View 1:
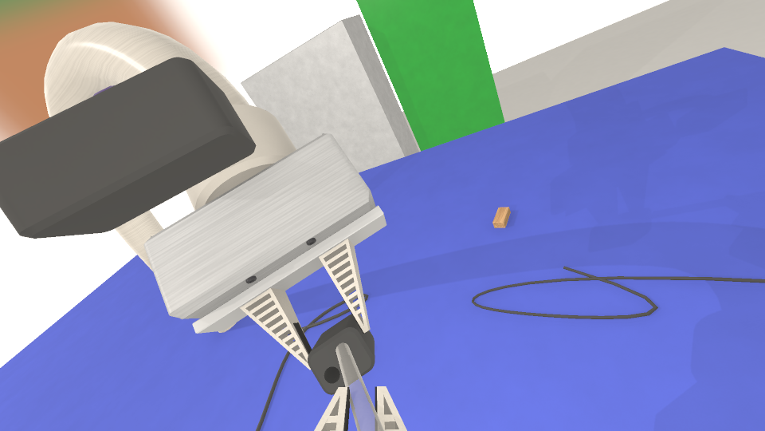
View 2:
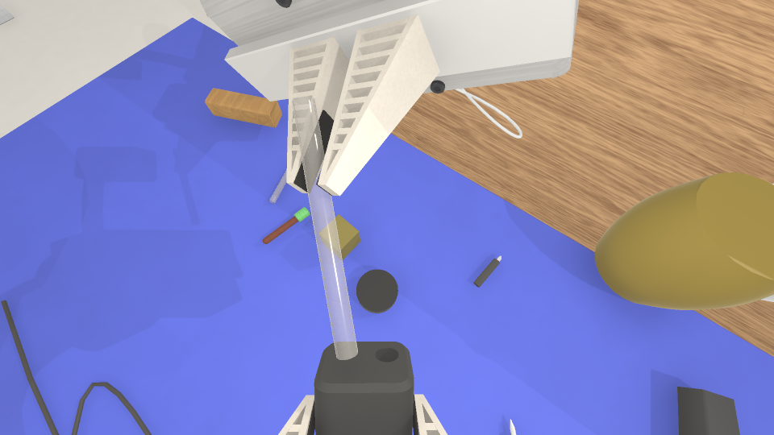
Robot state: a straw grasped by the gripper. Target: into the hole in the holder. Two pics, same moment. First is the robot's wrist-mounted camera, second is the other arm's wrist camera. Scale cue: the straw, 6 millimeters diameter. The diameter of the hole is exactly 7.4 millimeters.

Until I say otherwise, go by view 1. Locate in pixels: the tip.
x=342, y=349

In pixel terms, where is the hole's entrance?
x=332, y=375

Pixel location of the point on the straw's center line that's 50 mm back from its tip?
x=361, y=404

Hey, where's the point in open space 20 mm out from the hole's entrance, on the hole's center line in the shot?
x=325, y=395

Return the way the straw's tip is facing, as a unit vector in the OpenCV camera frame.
[-0.24, 0.11, 0.96]

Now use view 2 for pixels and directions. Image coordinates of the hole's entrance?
x=386, y=354

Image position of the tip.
x=347, y=354

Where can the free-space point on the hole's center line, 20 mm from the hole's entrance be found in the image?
x=387, y=293

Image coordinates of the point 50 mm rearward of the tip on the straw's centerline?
x=316, y=175

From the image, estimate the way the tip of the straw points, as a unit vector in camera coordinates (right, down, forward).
[0.16, 0.99, 0.05]

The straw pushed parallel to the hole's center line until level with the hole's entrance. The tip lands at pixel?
x=347, y=371

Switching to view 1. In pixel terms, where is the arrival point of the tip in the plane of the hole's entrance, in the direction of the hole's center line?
x=343, y=346

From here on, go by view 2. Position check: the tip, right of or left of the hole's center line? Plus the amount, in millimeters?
left, 11.5 mm

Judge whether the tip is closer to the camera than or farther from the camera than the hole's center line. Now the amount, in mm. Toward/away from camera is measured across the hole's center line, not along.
closer, 7.6 mm

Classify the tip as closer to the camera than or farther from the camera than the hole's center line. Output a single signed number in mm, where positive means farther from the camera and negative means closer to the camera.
-7.6

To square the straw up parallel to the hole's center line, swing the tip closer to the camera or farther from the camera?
farther

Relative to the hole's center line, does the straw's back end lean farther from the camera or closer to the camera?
farther

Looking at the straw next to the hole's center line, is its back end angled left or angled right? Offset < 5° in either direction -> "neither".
left

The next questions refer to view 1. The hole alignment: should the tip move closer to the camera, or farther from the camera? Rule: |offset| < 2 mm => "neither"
farther
